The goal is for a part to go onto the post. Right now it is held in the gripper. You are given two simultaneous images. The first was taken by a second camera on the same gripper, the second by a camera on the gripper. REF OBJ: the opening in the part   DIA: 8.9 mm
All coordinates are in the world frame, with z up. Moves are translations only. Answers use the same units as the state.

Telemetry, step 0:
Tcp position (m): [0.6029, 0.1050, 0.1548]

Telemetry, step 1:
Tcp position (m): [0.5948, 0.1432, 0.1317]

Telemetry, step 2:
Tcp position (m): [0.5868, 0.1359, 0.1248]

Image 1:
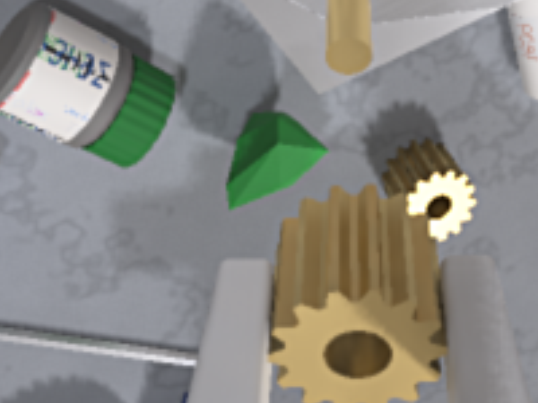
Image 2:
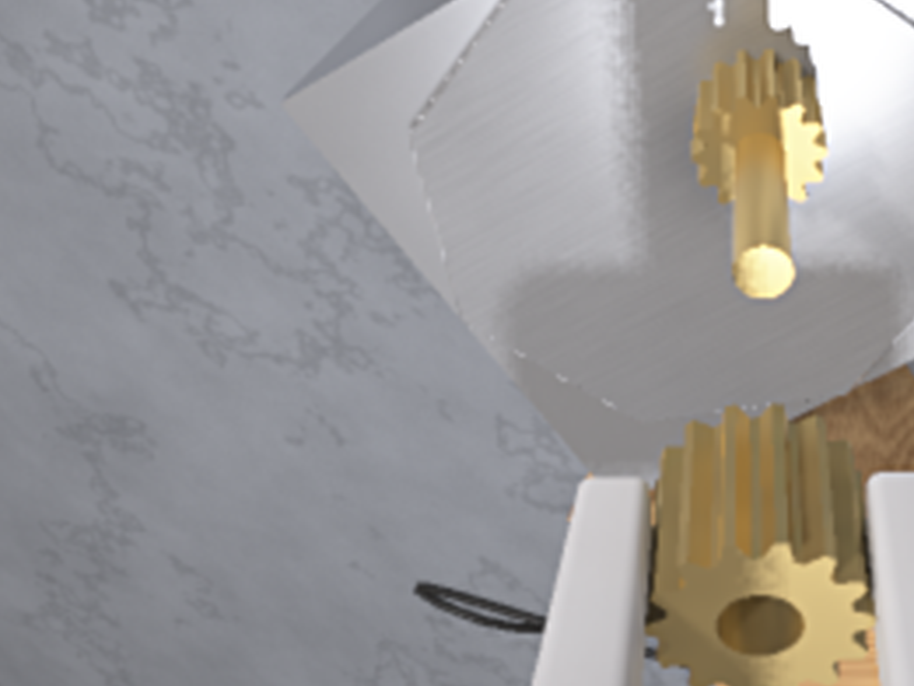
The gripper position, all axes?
[0.5868, 0.1359, 0.1248]
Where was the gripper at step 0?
[0.6029, 0.1050, 0.1548]
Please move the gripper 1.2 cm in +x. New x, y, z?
[0.5988, 0.1359, 0.1248]
